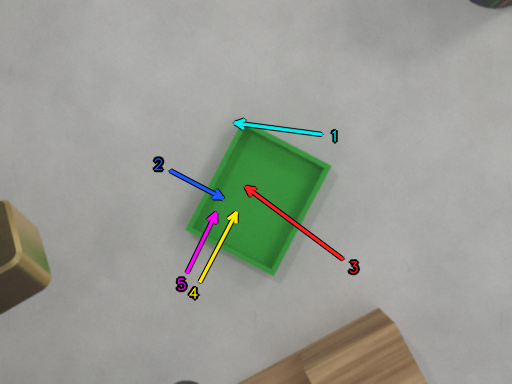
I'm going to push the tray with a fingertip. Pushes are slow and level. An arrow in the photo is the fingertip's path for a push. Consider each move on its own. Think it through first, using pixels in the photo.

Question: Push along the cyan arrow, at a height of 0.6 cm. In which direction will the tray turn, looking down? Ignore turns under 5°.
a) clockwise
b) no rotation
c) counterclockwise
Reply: Center of mass: (258, 197)
Path: (321, 134) to (235, 123)
Looking along the push, its line passes 5.5 cm right of the center of mass.
Pushing on the right turns it counterclockwise.
Answer: c

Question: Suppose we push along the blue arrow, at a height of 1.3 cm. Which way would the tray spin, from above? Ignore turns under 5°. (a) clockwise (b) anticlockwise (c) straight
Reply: Center of mass: (258, 197)
Path: (170, 170) to (222, 197)
Looking along the push, its line passes 1.3 cm right of the center of mass.
Pushing on the right turns it counterclockwise.
Answer: b
